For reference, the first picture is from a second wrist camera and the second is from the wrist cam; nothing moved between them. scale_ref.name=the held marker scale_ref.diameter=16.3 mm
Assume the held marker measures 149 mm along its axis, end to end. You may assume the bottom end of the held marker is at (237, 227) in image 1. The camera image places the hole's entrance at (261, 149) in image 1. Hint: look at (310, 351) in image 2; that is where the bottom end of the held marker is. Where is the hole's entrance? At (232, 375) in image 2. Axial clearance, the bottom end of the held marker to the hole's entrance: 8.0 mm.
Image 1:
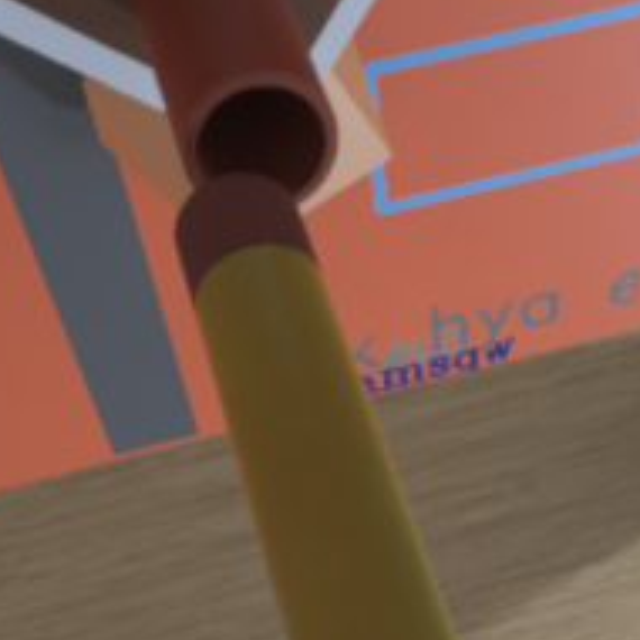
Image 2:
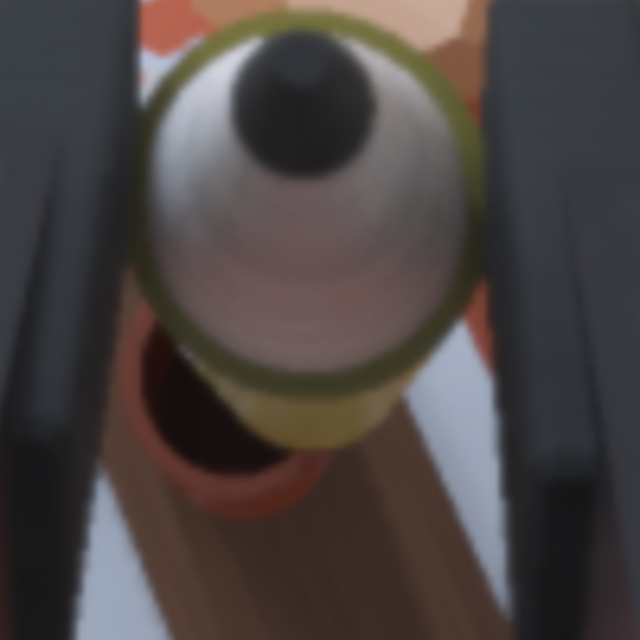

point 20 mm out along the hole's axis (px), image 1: (299, 252)
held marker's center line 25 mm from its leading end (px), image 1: (280, 359)
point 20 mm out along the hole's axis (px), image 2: (226, 353)
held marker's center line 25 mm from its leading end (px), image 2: (309, 332)
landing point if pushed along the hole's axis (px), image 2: (310, 360)
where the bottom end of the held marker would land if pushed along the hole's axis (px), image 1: (224, 188)

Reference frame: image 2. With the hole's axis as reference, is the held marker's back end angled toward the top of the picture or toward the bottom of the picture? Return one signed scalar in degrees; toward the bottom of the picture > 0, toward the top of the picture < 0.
2

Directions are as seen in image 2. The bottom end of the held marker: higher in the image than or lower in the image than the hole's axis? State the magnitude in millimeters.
higher, 1.2 mm

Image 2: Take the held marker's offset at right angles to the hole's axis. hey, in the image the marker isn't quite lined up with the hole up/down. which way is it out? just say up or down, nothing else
up

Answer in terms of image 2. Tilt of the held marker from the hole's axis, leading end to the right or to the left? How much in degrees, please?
0°

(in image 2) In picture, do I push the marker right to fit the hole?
No

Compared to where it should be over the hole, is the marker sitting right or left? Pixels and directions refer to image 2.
right
